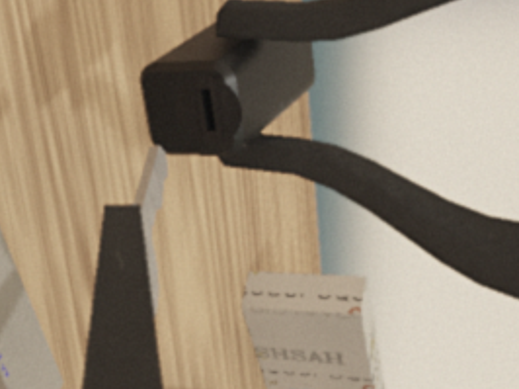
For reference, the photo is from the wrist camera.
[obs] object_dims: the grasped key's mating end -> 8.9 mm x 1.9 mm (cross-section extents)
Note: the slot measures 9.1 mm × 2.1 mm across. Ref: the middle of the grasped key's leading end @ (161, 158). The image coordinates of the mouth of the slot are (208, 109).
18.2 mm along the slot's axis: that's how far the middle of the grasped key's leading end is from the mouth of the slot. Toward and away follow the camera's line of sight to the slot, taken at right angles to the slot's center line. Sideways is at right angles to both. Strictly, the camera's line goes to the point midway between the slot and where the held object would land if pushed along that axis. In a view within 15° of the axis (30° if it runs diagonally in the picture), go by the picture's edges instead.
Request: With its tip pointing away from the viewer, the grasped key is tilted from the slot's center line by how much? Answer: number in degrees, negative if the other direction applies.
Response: 11

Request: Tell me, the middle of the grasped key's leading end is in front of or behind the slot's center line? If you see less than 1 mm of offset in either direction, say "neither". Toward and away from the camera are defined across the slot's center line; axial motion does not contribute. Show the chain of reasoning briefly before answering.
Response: Tip at (161, 158), slot at (208, 109)
Gap along the axis ≈ 18.2 mm
Pushed straight in, it lands at (202, 126)
Its miss has a component of 14.6 px away from the viewer
Scale that way ≈ 4.1 px/mm
Offset = 14.6 / 4.1 = 3.6 mm
Final answer: Behind

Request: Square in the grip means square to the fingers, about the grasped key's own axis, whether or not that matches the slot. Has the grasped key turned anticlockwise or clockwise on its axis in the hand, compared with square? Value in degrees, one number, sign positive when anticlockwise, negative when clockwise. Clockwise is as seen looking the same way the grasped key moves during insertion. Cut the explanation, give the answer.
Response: 14

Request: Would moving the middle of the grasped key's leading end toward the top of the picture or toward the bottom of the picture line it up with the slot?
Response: Up

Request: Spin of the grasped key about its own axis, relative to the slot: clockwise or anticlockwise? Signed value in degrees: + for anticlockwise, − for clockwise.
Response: 1

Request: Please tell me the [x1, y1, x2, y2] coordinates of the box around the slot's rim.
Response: [200, 88, 216, 130]

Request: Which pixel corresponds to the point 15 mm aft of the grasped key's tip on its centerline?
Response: (151, 198)

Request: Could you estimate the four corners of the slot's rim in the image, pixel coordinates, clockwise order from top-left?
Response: (200, 88), (209, 88), (216, 130), (206, 130)

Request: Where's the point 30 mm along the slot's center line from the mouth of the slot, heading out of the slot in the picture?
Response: (137, 164)

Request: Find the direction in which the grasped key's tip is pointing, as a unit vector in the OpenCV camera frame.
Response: [0.23, -0.53, 0.81]

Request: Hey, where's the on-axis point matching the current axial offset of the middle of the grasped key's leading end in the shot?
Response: (167, 141)
